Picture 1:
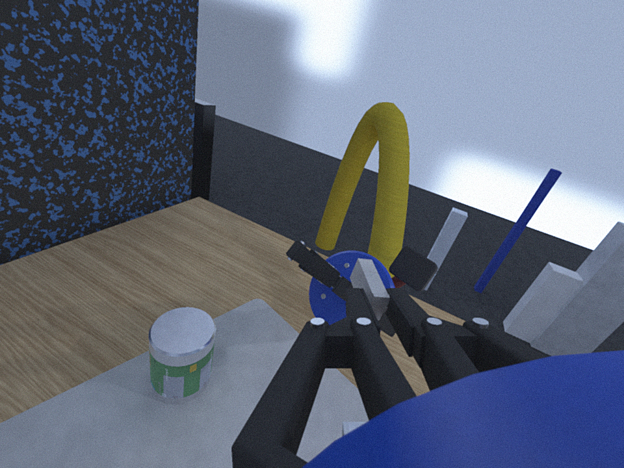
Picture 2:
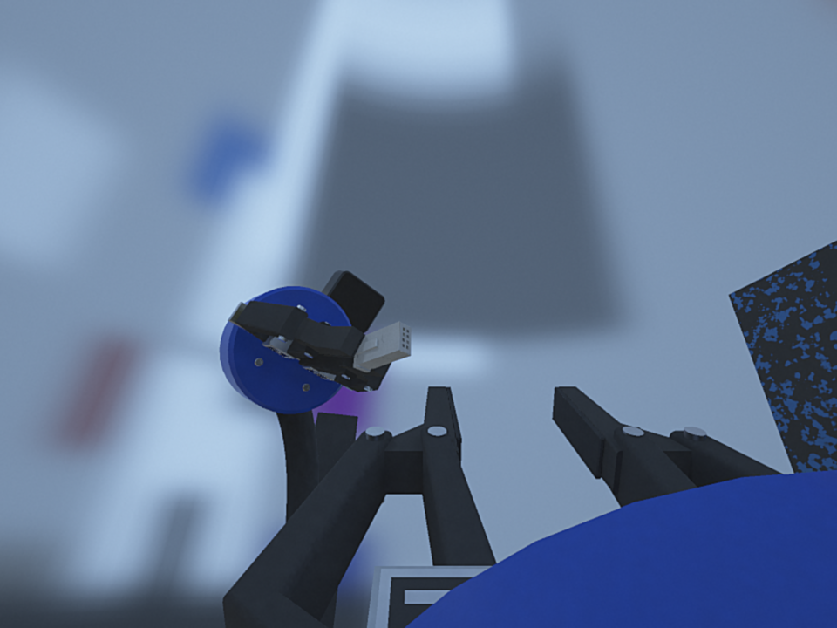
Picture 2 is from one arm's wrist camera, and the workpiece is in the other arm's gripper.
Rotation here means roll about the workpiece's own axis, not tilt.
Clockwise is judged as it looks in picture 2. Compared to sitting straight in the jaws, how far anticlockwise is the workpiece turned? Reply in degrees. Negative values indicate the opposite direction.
14
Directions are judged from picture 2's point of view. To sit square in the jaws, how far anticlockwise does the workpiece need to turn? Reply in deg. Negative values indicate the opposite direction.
-14
